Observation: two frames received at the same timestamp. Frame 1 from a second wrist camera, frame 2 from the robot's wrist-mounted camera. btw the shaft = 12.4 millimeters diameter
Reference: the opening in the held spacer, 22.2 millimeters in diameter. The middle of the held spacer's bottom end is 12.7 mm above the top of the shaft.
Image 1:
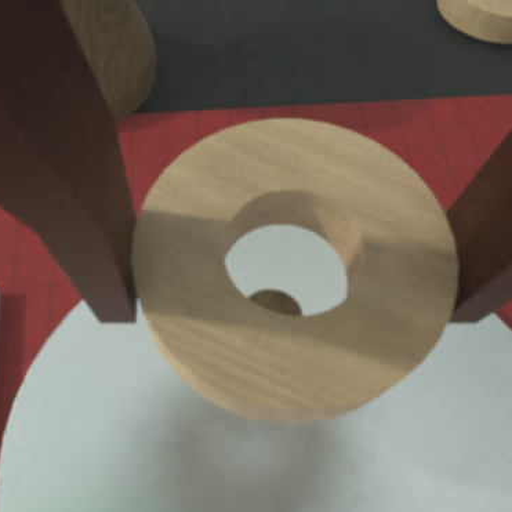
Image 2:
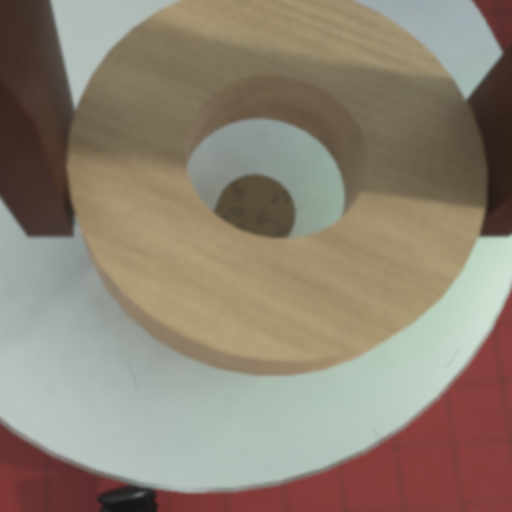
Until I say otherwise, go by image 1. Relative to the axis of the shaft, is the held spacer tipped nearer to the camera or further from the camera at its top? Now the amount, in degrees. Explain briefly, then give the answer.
Leading end at x=283, y=279
10 mm back along its center line: x=292, y=253
If it were straight, that would be at x=291, y=244
The difference has a component of 7.7 px nearer to the camera
At about 5.03 px/mm, that's 7.7 / 5.03 = 1.5 mm
Its top leans asin(1.5 / 10) = 9° that way, so its leading end points further from the camera
Answer: 9° nearer
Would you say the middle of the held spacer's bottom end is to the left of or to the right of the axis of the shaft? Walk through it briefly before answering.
Leading end at x=283, y=279, shaft at x=271, y=315
Gap along the axis ≈ 12.7 mm
Pushed straight on, it lands at x=275, y=316
Its miss has a component of 4.7 px to the right
Scale that way ≈ 5.12 px/mm
Offset = 4.7 / 5.12 = 0.9 mm
Answer: right
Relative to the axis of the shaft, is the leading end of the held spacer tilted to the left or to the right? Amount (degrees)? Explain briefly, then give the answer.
Leading end at x=283, y=279
10 mm back along its center line: x=292, y=253
If it were straight, that would be at x=291, y=244
The difference has a component of 3.0 px to the right
At about 6.35 px/mm, that's 3.0 / 6.35 = 0.5 mm
Its top leans asin(0.5 / 10) = 3° that way, so its leading end points to the left
Answer: 3° left
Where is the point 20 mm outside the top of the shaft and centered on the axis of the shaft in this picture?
x=283, y=253
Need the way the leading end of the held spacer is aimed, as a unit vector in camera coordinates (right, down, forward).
[0.00, 0.33, 0.94]
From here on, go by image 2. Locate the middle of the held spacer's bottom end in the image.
x=263, y=190
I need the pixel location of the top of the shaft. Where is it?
x=255, y=212
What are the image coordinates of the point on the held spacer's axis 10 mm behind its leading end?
x=274, y=157
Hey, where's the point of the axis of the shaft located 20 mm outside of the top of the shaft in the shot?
x=279, y=176
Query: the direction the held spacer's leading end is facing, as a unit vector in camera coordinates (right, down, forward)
[0.00, 0.33, 0.94]
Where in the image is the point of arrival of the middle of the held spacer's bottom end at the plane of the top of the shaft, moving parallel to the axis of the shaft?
x=250, y=211
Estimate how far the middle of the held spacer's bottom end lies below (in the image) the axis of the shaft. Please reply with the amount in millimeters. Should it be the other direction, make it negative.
-0.2
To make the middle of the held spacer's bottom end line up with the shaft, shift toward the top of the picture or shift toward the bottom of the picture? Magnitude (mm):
0.2 mm down
